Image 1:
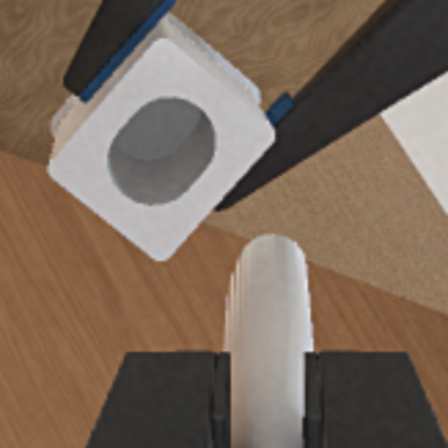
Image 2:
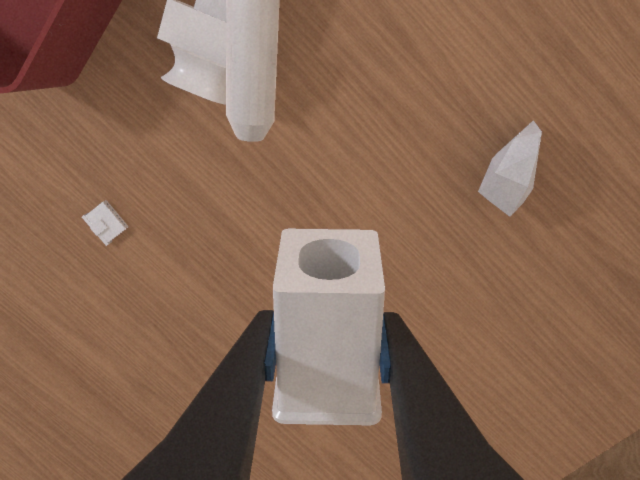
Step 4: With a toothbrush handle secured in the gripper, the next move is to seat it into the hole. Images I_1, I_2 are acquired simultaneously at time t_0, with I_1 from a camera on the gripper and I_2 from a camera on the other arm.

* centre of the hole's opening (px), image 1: (161,151)
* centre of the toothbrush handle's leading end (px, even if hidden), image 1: (266,270)
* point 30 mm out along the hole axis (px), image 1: (168,195)
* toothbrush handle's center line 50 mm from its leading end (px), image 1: (266,418)
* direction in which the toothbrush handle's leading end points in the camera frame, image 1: [0.00, -0.47, 0.88]
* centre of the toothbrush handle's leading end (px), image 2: (249,136)
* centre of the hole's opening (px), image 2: (329,258)
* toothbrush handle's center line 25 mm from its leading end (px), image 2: (252,7)
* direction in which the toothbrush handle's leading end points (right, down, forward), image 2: [-0.08, 0.90, 0.43]
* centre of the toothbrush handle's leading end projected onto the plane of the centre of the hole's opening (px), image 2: (256,258)
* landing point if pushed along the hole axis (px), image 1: (246,216)
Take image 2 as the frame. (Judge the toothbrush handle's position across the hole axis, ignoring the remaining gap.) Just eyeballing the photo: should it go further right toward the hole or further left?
It should go further right.
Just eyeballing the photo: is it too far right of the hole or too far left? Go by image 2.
It's too far left.
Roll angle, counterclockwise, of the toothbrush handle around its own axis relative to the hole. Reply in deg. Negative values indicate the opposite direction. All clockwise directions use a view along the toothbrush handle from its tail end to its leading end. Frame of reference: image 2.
+20
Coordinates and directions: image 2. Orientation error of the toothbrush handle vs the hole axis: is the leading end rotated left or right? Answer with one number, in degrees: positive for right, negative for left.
-4
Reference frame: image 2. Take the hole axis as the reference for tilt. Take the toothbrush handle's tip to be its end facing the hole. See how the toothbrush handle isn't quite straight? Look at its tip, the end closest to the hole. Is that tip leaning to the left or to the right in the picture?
Left
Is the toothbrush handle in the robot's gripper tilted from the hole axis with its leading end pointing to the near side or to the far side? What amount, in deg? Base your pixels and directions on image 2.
near side, 4°
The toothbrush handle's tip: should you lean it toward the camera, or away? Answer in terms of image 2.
away
